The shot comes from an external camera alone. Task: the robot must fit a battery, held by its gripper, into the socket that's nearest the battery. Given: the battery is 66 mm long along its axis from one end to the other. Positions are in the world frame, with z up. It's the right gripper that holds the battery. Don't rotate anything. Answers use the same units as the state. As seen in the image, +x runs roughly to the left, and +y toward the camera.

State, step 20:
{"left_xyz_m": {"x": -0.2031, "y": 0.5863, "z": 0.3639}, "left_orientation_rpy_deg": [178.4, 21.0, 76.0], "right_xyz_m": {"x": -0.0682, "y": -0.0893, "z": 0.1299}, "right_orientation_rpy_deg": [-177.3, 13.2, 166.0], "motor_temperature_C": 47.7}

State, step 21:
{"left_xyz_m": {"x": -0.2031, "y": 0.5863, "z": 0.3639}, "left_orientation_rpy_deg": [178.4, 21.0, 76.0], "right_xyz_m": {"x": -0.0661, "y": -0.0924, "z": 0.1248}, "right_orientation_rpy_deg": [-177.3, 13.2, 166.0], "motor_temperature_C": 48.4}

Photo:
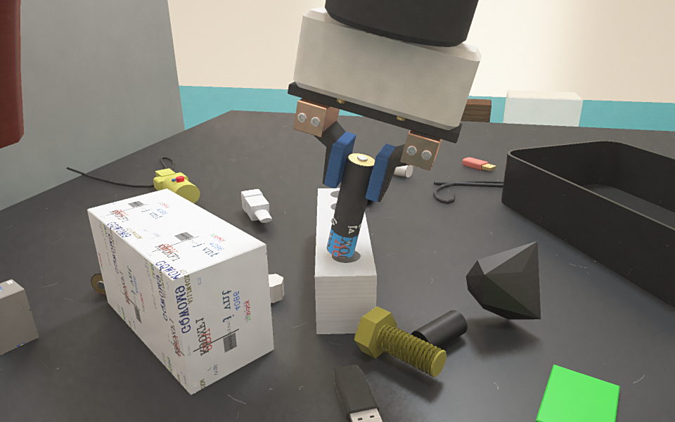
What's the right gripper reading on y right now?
-0.0924

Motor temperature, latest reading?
48.4 C

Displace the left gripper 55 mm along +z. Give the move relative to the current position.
{"x": 0.0000, "y": 0.0000, "z": 0.0550}
